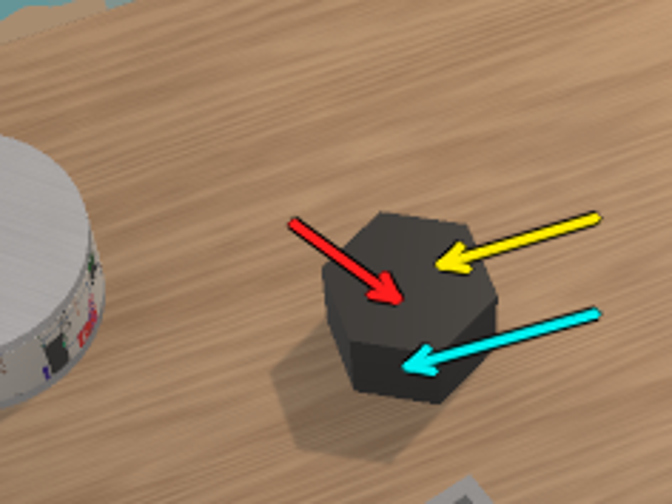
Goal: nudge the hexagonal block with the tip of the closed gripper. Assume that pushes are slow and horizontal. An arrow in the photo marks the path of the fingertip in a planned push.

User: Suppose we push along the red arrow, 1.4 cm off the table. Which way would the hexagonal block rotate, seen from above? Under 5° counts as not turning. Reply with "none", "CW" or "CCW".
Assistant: none
